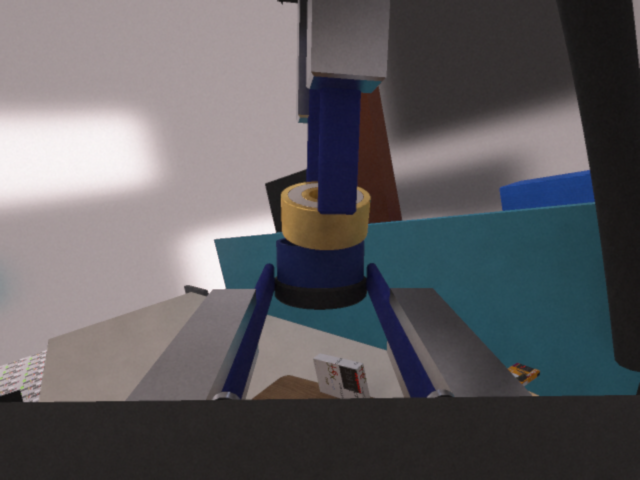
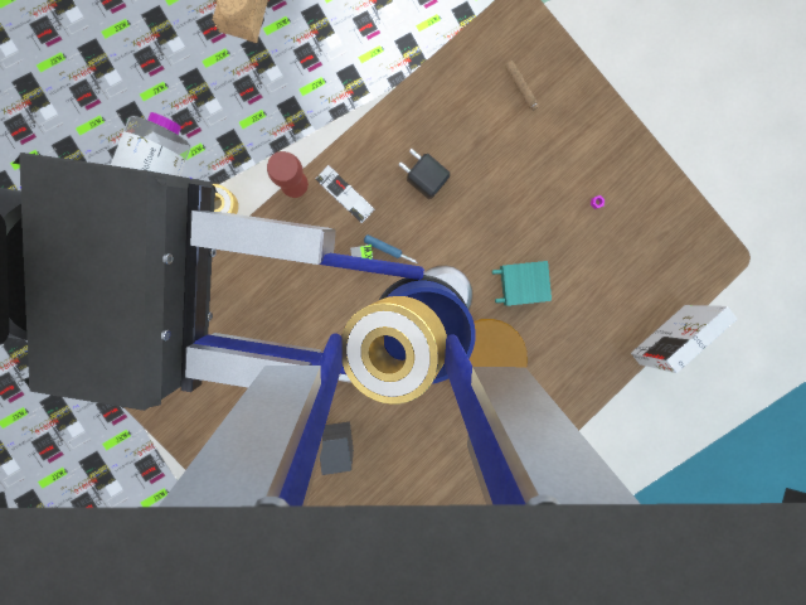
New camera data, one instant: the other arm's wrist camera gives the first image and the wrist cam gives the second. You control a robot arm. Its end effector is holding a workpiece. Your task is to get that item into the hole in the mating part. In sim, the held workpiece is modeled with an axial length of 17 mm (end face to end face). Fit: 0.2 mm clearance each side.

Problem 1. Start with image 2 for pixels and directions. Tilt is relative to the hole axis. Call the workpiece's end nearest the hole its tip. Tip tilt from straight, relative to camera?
6° away from the camera.
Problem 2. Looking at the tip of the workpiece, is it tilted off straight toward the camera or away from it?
Away
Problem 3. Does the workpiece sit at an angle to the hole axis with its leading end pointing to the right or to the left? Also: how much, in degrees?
right, 19 deg
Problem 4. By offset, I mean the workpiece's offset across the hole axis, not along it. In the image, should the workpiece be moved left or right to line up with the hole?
Right
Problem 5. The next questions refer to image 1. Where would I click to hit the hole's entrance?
(320, 240)
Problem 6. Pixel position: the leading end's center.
(324, 229)
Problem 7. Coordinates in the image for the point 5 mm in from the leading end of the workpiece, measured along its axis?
(324, 219)
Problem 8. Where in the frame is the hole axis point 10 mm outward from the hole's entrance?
(320, 220)
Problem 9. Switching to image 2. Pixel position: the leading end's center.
(400, 342)
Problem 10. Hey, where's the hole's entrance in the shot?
(425, 337)
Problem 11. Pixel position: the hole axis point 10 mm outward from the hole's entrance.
(427, 344)
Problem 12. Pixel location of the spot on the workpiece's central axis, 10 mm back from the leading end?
(393, 349)
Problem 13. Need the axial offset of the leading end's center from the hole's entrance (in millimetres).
6.6 mm
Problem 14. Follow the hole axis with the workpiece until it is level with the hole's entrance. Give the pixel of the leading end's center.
(400, 338)
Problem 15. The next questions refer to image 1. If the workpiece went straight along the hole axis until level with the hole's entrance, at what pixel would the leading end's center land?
(324, 243)
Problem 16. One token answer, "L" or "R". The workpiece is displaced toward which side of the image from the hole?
R
